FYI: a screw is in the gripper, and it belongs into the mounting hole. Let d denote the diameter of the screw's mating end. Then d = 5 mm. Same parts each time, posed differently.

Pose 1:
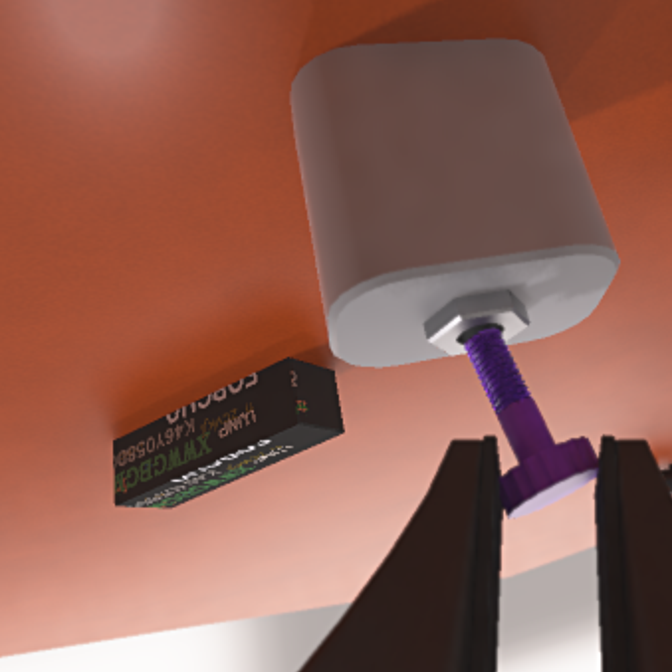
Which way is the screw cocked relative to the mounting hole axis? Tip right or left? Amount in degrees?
Left, 10.0°
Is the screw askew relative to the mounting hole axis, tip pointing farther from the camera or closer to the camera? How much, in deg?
Closer, 0.7°
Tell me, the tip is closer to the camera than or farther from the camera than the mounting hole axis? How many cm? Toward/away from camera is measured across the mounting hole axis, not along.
0.00 cm
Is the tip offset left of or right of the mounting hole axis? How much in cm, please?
0.00 cm
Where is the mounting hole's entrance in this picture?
[480, 334]

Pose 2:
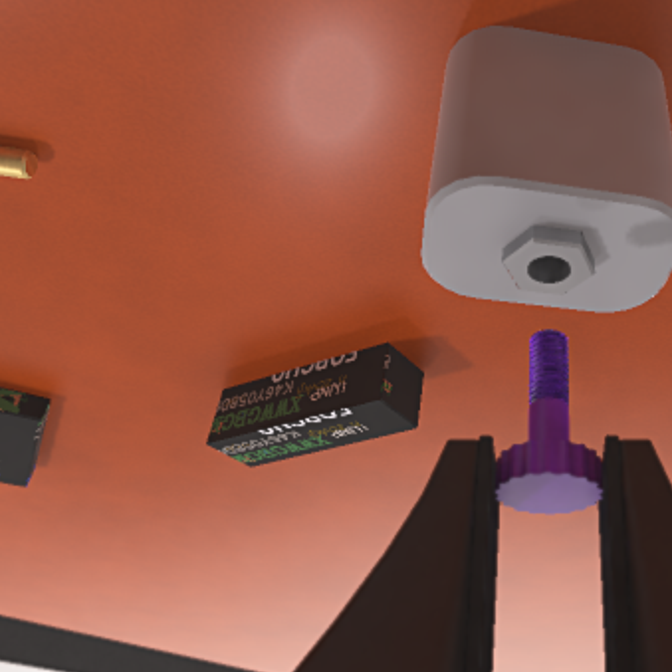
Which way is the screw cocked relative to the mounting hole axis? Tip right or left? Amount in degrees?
0.0°
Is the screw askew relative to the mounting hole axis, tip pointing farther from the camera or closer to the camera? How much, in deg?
0.0°
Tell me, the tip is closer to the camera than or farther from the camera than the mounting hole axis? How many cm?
0.00 cm
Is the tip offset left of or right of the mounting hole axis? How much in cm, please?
0.00 cm
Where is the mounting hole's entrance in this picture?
[549, 270]

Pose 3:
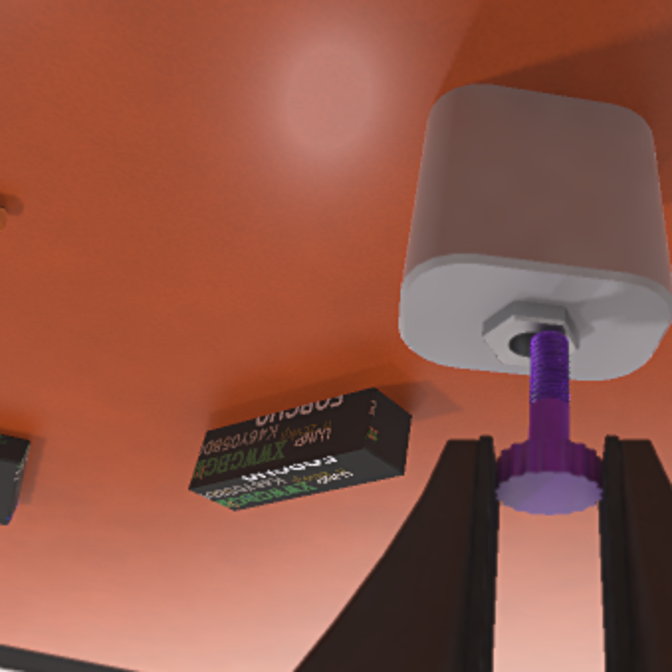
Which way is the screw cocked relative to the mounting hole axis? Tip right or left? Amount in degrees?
Right, 0.4°
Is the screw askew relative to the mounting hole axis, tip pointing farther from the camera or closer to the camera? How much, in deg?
Farther, 1.0°
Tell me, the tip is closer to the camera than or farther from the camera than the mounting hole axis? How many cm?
Closer, 0.23 cm
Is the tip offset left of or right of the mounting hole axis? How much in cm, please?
Right, 0.24 cm
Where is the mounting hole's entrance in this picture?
[531, 345]

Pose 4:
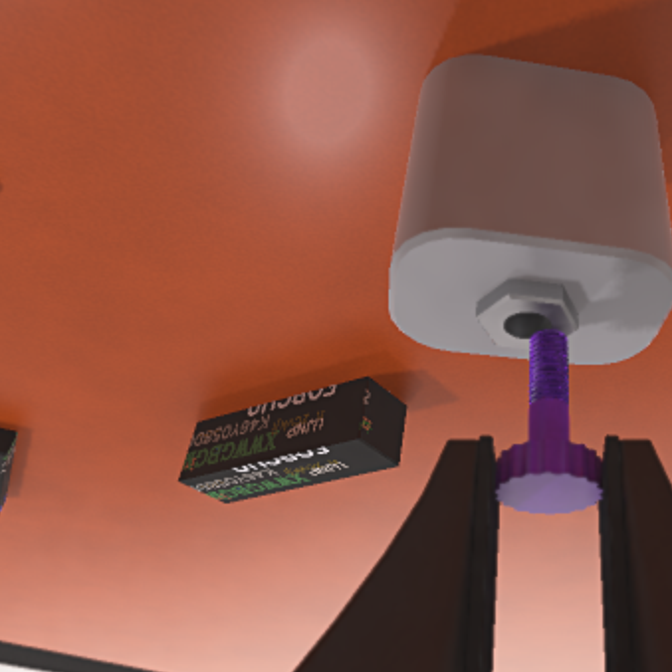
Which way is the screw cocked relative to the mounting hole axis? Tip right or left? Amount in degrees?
0.0°
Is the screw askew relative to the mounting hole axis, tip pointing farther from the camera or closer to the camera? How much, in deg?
0.0°
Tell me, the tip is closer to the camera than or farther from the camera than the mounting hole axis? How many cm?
Farther, 0.27 cm
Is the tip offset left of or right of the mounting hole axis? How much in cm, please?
Right, 0.27 cm
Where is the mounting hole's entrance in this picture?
[527, 326]

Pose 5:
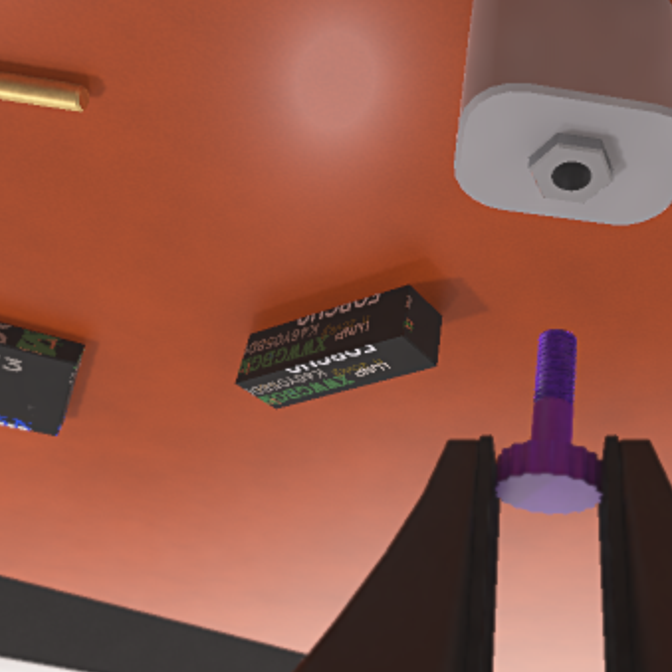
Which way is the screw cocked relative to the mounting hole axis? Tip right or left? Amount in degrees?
Right, 3.7°
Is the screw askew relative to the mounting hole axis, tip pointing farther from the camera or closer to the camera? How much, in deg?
Closer, 0.7°
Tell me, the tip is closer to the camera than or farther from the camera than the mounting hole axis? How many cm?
Farther, 0.10 cm
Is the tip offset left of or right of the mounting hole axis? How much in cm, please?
Left, 0.23 cm
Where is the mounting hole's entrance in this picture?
[571, 176]

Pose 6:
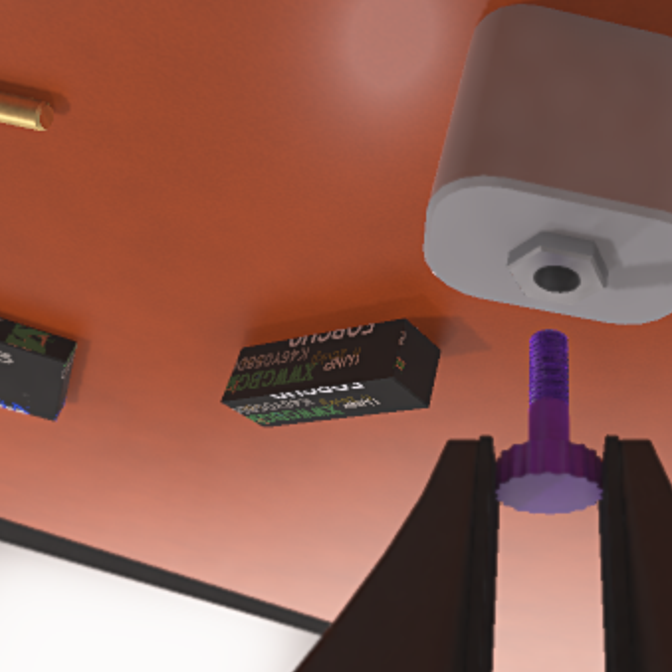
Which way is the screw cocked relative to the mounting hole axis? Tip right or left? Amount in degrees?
Left, 5.7°
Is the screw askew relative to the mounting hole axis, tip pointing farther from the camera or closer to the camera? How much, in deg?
Farther, 3.5°
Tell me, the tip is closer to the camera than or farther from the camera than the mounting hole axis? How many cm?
Farther, 0.52 cm
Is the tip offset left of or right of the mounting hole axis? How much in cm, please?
Left, 0.01 cm
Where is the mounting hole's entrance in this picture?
[556, 279]
